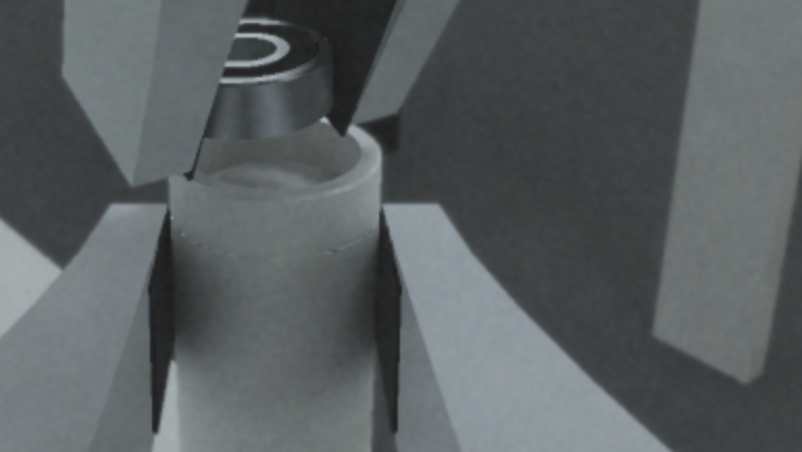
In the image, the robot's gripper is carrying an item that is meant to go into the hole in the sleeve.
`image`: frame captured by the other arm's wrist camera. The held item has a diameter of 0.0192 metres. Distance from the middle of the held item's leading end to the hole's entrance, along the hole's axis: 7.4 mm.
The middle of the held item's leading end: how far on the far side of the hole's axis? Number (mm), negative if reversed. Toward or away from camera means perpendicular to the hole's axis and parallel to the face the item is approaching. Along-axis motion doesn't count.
-3
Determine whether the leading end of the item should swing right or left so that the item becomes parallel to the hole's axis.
Left
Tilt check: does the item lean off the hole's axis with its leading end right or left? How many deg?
Right, 2°
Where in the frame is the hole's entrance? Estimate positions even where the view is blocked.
(274, 149)
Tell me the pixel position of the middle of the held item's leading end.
(245, 101)
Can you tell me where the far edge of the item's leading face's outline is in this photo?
(246, 68)
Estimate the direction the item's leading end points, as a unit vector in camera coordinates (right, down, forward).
[0.04, 0.92, 0.38]
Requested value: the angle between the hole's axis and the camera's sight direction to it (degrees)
65°
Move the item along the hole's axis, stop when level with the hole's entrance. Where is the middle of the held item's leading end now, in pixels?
(246, 162)
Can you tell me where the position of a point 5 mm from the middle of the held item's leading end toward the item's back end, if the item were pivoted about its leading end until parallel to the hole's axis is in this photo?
(245, 59)
